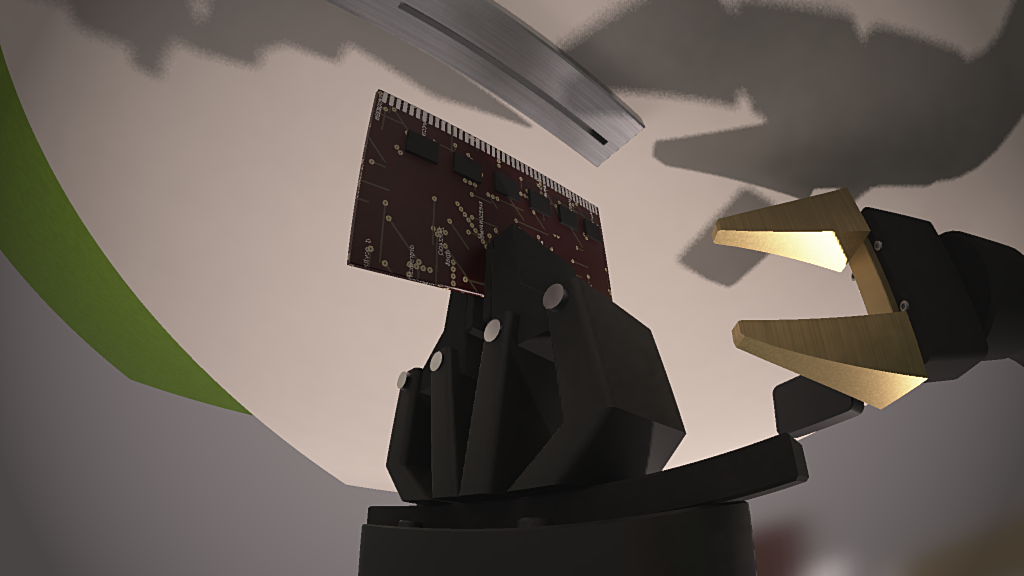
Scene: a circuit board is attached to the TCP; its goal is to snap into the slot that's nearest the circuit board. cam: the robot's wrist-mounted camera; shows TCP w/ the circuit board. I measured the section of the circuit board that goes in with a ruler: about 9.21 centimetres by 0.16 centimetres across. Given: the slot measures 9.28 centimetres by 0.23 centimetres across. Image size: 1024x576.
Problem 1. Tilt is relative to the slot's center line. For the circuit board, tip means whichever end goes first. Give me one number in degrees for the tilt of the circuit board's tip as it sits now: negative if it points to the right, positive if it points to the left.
+4°
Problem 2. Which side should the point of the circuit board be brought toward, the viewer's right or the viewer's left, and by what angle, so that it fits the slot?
The viewer's right, 4°
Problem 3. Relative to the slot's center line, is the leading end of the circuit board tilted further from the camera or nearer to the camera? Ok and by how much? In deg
nearer, 17°
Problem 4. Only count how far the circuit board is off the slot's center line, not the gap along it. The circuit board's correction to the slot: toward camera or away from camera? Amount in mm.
Toward camera, 15 mm.
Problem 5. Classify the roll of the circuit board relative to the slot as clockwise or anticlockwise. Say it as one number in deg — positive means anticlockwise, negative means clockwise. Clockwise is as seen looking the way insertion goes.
-6
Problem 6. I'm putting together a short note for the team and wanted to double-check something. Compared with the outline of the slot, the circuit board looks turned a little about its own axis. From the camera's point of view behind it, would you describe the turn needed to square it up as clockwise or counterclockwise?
Counterclockwise
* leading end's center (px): (510, 157)
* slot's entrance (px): (513, 74)
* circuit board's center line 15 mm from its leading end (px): (513, 198)
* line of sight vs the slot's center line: 23°
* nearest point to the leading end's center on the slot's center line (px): (513, 116)
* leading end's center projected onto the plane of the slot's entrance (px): (511, 109)
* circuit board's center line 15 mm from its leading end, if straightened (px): (510, 188)
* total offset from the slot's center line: 15 mm
